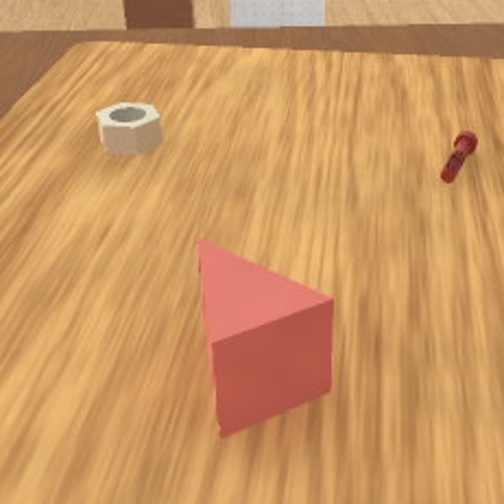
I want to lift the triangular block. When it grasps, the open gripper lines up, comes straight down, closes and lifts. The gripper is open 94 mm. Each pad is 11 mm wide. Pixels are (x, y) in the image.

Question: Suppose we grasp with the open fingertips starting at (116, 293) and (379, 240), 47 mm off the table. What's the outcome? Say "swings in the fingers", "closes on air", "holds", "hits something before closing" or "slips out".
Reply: closes on air
